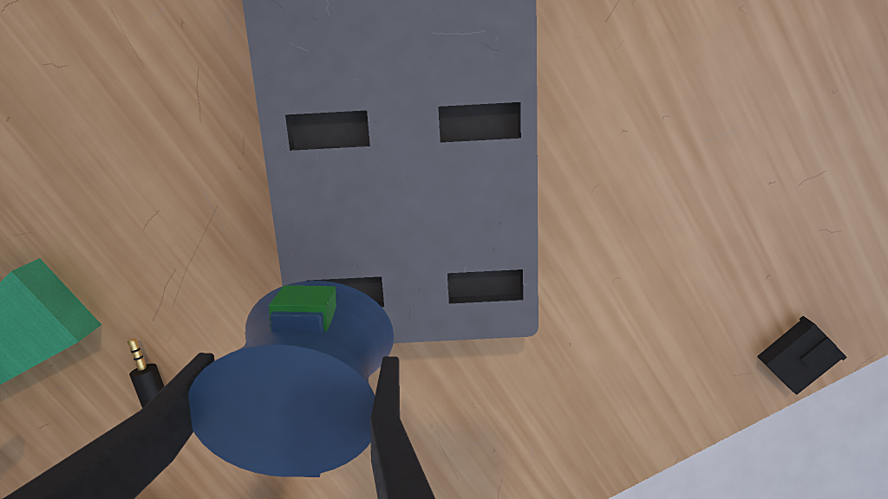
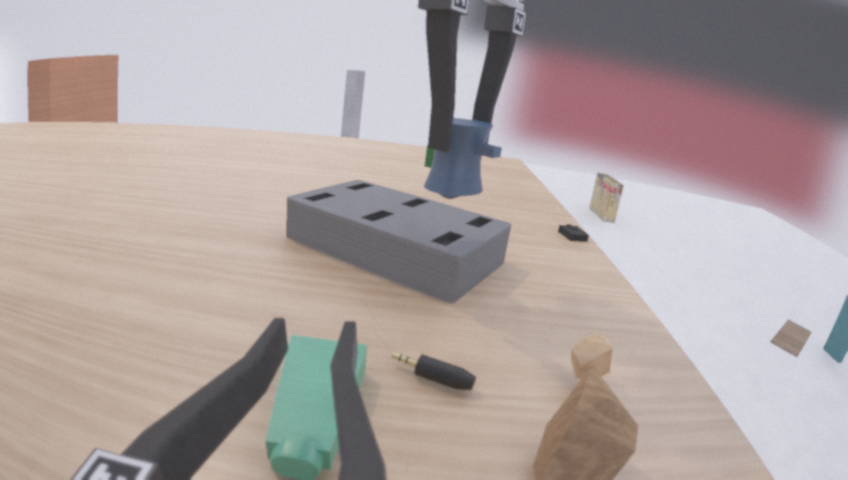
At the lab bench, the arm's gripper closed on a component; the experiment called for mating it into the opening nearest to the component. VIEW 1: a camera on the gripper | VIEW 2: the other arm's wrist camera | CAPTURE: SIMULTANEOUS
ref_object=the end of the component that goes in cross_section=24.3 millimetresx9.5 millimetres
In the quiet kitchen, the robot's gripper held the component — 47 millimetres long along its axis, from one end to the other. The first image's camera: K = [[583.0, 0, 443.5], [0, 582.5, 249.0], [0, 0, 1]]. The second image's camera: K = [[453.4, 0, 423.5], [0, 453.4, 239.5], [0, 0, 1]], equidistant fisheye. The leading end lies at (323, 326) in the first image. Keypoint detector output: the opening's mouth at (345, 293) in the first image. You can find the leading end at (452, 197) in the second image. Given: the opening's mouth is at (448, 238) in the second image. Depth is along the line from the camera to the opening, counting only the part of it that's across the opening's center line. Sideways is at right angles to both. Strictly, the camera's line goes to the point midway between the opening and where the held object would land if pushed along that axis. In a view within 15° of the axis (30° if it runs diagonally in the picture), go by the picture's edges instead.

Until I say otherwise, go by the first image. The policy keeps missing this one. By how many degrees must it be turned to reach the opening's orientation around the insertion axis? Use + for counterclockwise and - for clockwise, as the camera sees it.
4°
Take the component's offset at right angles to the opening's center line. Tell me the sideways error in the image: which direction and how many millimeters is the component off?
Left, 2.1 mm
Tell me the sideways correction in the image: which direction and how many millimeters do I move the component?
Right, 2.1 mm
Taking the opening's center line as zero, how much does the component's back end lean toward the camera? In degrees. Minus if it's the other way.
0
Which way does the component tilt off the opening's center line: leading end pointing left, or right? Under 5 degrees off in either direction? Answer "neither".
neither
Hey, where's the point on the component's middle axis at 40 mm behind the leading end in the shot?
(290, 396)
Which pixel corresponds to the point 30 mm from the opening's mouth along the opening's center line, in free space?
(329, 330)
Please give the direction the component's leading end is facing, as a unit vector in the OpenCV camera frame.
[0.00, -0.29, 0.96]
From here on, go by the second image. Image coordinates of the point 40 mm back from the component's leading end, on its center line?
(461, 133)
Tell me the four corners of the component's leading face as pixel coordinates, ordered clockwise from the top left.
(443, 197), (454, 194), (460, 196), (450, 199)
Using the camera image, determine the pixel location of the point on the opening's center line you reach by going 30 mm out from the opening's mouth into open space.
(454, 193)
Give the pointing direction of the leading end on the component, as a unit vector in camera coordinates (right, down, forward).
[-0.12, 0.93, 0.36]
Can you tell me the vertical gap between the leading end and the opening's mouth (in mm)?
27.9 mm
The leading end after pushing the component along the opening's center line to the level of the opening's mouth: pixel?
(446, 239)
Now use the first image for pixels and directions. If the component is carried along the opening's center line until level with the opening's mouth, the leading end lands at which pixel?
(339, 293)
